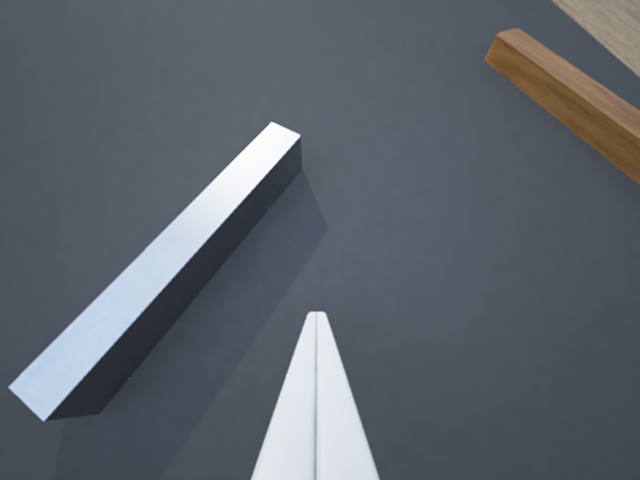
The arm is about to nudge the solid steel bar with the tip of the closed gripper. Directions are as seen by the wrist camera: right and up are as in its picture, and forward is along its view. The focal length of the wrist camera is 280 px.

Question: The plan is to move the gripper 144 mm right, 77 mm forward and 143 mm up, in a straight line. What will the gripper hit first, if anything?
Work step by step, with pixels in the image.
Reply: Path of the gripper's tip: [316, 317] to [524, 81]
Height above the table: 15 mm to 15 mm
Nothing is in the way.
Answer: Nothing

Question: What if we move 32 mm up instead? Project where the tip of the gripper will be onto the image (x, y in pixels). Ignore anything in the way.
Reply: [316, 241]

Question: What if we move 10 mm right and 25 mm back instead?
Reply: [345, 338]

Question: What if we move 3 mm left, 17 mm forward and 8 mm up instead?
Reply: [311, 290]
